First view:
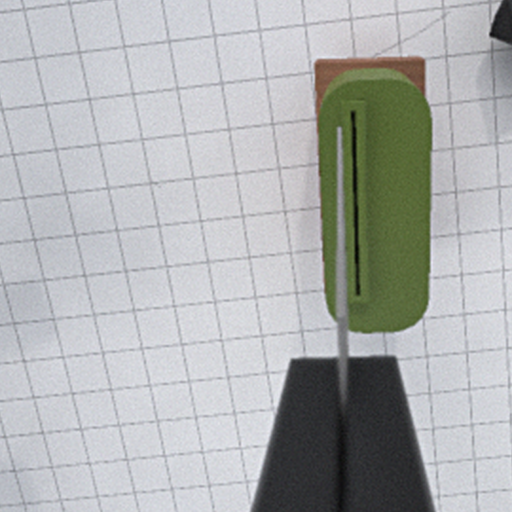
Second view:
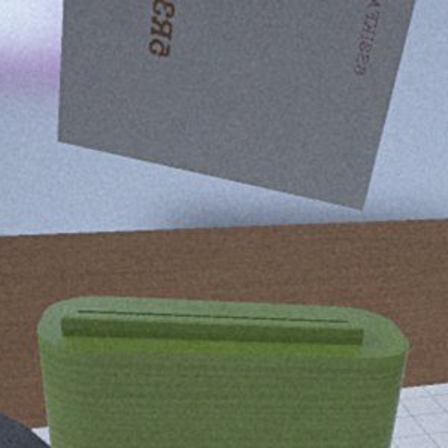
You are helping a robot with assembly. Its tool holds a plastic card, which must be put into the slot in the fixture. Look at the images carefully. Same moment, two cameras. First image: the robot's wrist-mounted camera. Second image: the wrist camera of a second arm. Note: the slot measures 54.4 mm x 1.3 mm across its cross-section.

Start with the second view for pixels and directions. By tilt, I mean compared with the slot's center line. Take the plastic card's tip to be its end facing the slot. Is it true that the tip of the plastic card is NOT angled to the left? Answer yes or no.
no
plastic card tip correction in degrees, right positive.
7
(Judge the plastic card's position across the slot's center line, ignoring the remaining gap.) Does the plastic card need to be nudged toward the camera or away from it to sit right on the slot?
Away from it
